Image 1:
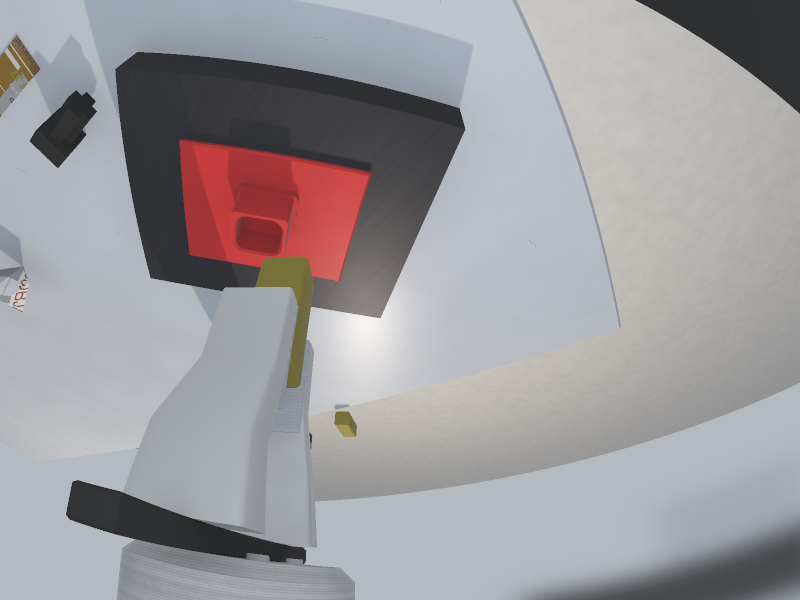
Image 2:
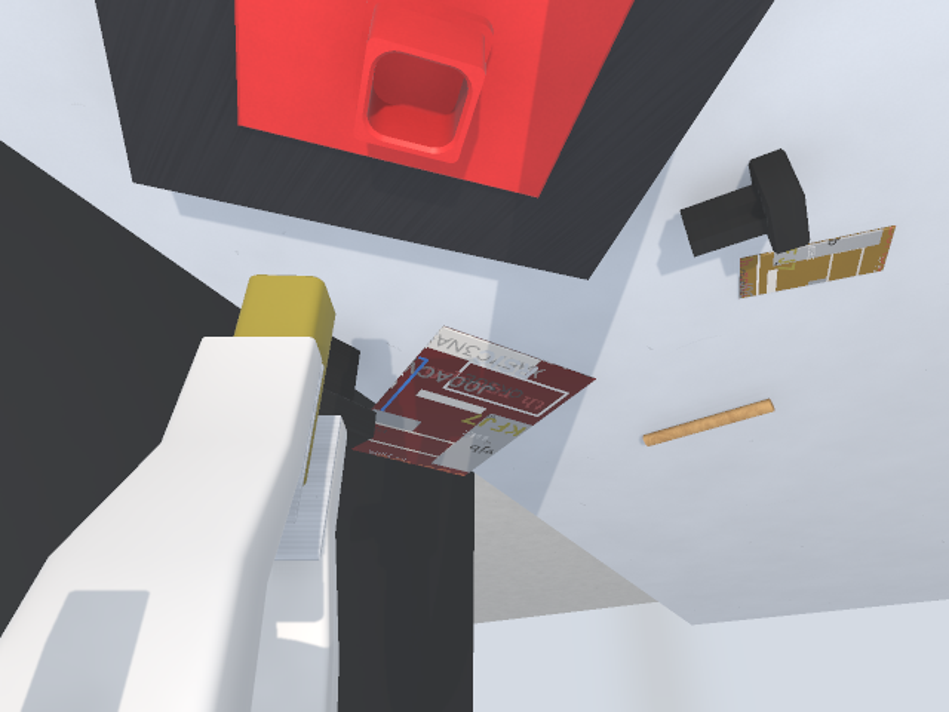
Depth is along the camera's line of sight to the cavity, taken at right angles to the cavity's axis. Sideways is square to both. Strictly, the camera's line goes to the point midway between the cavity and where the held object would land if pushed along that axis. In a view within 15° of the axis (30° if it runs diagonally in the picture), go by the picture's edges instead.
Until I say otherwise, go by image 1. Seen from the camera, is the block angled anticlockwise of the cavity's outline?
Yes
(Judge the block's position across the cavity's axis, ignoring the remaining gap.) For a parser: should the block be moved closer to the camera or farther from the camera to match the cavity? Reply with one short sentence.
It should be moved farther from the camera.
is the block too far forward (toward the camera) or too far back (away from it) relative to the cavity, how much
too far forward, 30 mm
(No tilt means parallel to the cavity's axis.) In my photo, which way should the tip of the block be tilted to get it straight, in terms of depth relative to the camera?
Toward the camera
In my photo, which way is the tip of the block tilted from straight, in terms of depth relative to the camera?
Away from the camera
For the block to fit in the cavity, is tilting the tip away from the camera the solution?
No
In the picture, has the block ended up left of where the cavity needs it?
No
